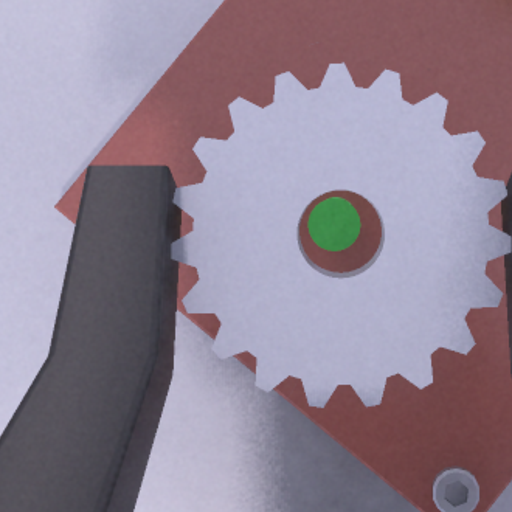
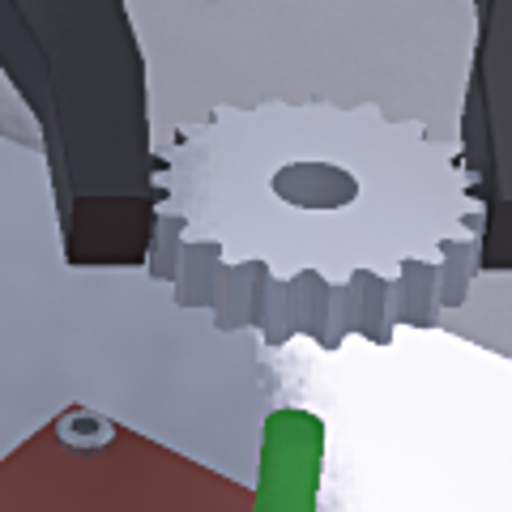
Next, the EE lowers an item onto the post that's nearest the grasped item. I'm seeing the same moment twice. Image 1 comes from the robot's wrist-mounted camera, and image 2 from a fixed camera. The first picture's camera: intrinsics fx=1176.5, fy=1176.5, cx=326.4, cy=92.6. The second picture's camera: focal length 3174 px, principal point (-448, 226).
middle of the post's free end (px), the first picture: (334, 224)
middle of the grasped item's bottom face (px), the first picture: (340, 231)
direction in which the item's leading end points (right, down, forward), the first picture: [0.01, 0.09, 1.00]
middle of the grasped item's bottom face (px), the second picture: (307, 250)
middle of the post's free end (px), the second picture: (294, 427)
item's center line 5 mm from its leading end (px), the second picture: (312, 207)
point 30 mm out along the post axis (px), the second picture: (324, 179)
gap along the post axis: 21.7 mm
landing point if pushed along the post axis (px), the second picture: (287, 426)
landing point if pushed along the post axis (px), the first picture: (340, 225)
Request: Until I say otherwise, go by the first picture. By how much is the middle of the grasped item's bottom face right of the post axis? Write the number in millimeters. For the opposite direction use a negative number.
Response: 0.7
